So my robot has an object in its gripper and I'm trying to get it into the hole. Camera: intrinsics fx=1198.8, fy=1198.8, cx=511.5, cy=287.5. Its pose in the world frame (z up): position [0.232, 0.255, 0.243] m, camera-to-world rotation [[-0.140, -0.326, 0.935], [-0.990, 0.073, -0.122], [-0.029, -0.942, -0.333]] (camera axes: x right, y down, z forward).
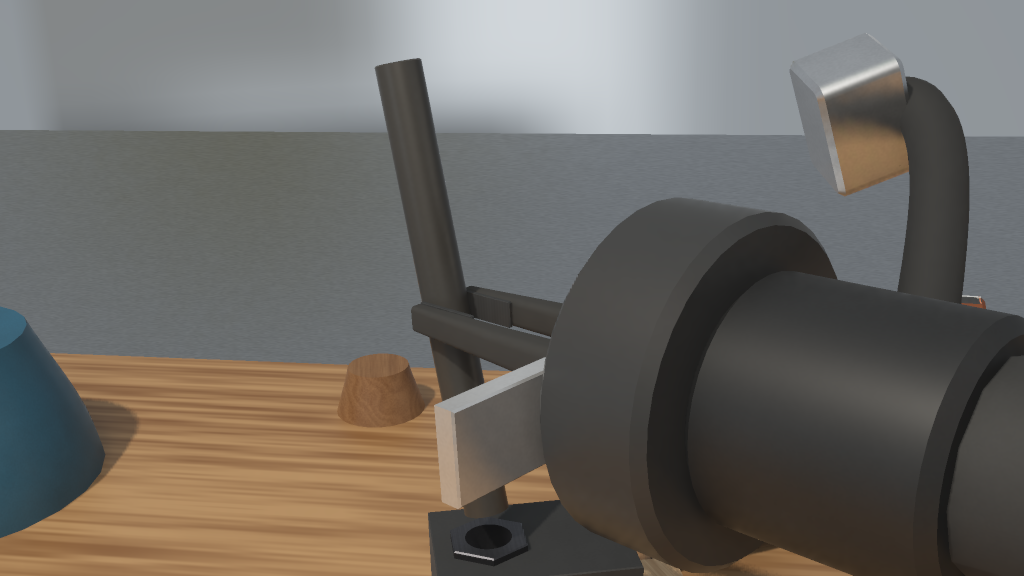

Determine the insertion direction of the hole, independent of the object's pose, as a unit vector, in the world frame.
[0.00, 0.00, -1.00]
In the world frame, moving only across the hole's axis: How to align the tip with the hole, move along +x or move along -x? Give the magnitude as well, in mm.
0.0 mm
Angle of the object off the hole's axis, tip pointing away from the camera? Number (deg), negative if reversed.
-10
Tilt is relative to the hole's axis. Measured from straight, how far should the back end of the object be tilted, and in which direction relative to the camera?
10°, toward the camera
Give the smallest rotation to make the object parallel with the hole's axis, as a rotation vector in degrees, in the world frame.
[8, -11, 0]
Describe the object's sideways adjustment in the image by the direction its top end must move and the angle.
Right, 9°
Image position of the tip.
(486, 509)
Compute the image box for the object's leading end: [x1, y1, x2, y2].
[464, 500, 508, 518]
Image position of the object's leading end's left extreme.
(464, 513)
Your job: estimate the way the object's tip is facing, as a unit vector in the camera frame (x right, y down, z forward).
[0.18, 0.97, 0.16]
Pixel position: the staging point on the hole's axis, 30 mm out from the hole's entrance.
(484, 443)
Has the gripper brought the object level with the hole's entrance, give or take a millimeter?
no
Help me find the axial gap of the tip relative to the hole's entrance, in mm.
9.0 mm
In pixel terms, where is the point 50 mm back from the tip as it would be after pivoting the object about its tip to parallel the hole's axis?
(480, 348)
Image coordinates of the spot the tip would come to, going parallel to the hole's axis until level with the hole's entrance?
(487, 536)
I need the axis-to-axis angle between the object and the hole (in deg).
13°
